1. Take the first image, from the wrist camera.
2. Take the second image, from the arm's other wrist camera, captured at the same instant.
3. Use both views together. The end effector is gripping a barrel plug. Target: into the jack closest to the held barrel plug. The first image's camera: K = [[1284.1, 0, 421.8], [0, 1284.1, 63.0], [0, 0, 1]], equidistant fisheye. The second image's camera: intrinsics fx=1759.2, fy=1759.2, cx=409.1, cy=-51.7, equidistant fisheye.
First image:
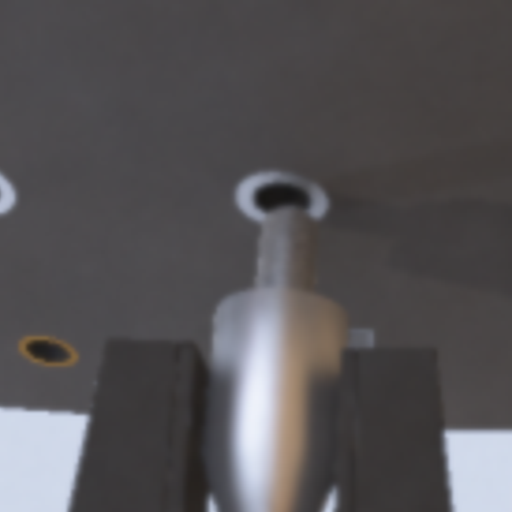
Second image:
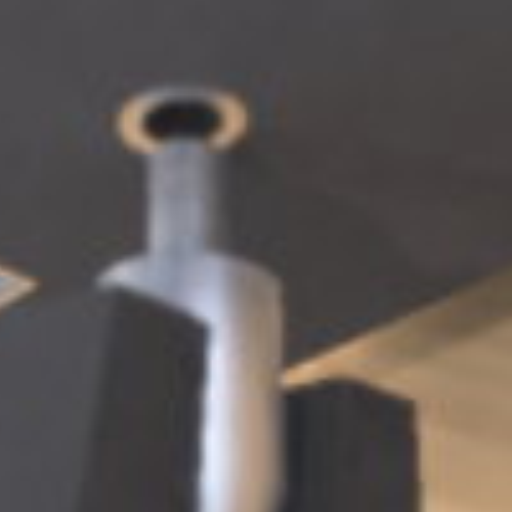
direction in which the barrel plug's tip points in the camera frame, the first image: [0.02, -0.80, 0.60]
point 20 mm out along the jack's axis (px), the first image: (261, 380)
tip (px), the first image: (291, 216)
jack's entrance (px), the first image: (281, 200)
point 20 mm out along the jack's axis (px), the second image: (201, 380)
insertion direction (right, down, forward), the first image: [0.03, -0.74, 0.68]
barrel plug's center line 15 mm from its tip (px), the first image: (279, 357)
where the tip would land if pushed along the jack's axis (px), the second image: (186, 130)
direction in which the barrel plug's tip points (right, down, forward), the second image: [-0.06, -0.82, 0.57]
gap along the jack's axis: 1.5 mm
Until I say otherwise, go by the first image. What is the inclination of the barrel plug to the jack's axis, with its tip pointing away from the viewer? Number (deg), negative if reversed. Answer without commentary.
-5
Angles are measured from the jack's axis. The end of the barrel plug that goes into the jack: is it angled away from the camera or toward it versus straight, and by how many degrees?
Toward the camera, 5°
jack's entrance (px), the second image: (182, 122)
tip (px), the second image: (188, 148)
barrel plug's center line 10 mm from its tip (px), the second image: (187, 278)
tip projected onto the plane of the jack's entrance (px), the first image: (292, 203)
